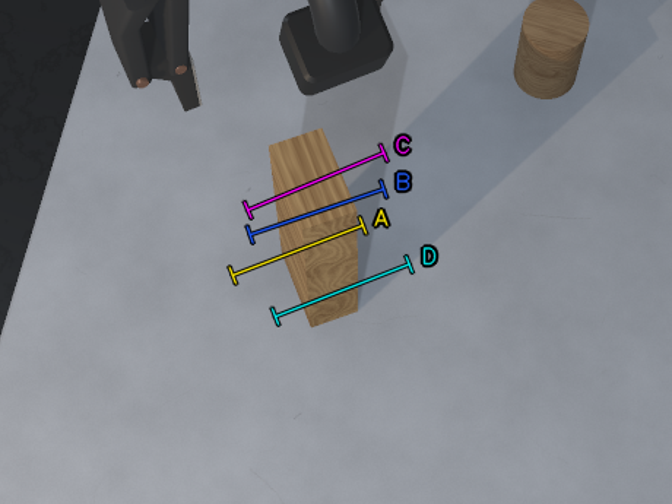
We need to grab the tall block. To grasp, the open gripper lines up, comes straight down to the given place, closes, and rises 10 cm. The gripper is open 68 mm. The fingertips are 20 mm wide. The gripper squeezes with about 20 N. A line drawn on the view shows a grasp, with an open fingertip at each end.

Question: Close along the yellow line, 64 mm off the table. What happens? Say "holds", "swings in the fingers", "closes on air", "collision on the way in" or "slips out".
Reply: holds
